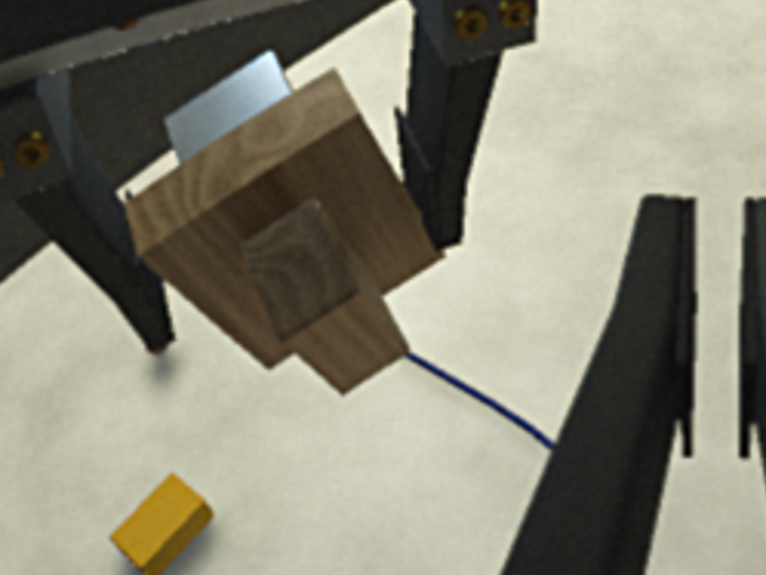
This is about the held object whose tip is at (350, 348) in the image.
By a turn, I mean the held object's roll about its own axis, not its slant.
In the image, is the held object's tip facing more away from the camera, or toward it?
Toward
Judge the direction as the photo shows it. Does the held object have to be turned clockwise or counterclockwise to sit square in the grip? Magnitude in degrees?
Clockwise, 17°
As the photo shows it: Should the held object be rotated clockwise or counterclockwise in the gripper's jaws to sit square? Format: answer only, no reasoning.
Clockwise
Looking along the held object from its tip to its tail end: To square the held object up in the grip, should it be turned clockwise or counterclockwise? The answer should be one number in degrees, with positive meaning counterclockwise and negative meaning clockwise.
-17
